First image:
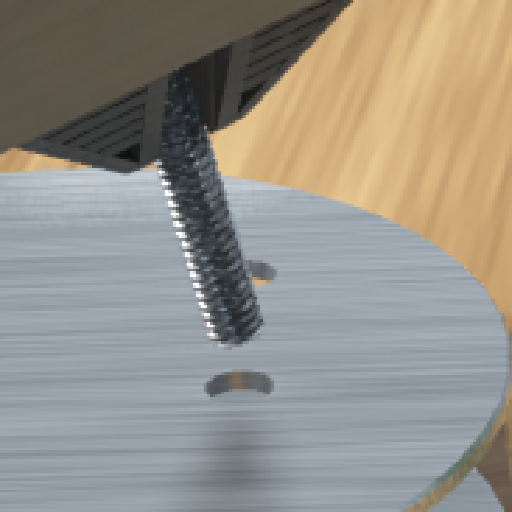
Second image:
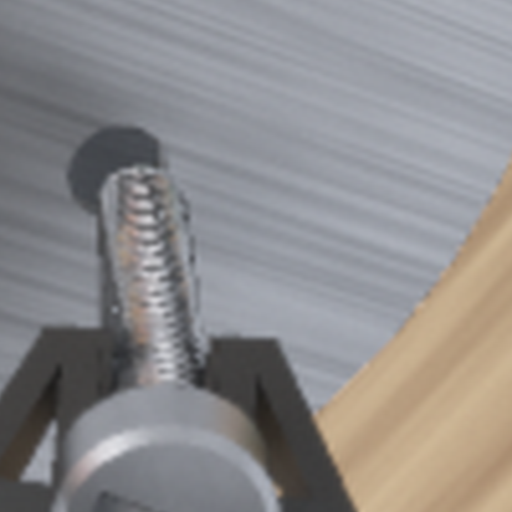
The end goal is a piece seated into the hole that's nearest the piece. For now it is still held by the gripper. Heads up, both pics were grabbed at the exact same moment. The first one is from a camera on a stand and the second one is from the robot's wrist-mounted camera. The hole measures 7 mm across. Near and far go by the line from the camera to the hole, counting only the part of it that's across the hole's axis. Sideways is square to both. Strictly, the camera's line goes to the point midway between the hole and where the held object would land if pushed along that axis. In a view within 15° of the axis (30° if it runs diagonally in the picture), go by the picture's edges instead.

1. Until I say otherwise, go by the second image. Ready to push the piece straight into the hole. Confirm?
Not yet. Swing the piece's back end 10° right and 7° away from the camera, pivoting on its tip. Then guide it straight in.
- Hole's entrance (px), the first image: [239, 386]
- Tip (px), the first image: [237, 333]
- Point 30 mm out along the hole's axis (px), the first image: [224, 106]
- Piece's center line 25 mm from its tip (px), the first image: [170, 112]
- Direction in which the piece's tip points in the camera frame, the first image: [0.25, 0.89, 0.37]
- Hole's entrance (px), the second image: [118, 172]
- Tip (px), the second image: [141, 204]
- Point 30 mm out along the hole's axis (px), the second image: [244, 392]
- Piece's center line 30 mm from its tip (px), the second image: [159, 435]
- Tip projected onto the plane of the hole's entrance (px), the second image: [120, 168]
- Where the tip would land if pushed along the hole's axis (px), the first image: [240, 385]
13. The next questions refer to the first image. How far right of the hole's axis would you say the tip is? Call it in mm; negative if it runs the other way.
0.1
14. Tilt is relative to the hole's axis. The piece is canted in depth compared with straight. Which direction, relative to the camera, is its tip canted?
Away from the camera
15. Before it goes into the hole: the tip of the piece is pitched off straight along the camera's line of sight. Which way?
Away from the lens
